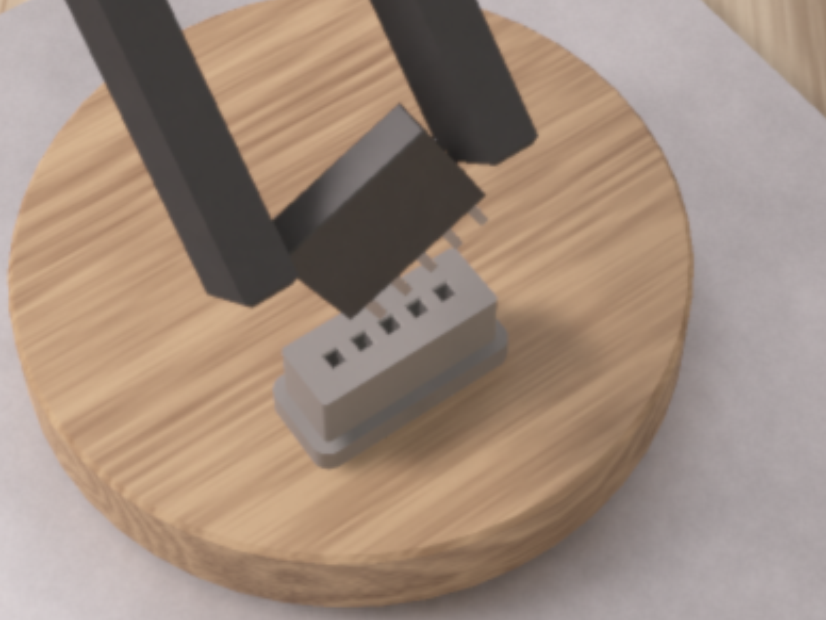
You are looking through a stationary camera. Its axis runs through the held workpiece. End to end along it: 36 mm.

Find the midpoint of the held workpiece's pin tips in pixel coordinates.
(431, 266)

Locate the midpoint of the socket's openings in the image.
(390, 324)

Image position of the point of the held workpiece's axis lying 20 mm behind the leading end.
(382, 221)

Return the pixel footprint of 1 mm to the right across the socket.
6.6

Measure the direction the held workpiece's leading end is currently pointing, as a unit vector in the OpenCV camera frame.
[0.35, 0.43, 0.83]

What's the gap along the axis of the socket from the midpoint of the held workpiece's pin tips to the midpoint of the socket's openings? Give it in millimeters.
13.3 mm

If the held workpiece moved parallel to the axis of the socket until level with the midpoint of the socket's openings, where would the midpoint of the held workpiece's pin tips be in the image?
(431, 315)

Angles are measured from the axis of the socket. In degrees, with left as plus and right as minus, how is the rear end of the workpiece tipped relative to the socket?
+21°

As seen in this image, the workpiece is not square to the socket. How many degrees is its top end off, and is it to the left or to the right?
21 degrees, to the left

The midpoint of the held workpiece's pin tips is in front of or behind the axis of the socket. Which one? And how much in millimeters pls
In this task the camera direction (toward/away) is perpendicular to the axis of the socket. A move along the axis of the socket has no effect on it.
1.5 mm behind

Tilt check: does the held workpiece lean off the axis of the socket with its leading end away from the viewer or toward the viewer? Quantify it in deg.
14° away

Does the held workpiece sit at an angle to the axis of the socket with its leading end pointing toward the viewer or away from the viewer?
Away

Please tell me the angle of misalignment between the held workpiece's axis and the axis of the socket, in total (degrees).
25

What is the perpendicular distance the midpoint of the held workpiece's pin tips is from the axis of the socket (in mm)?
6.4
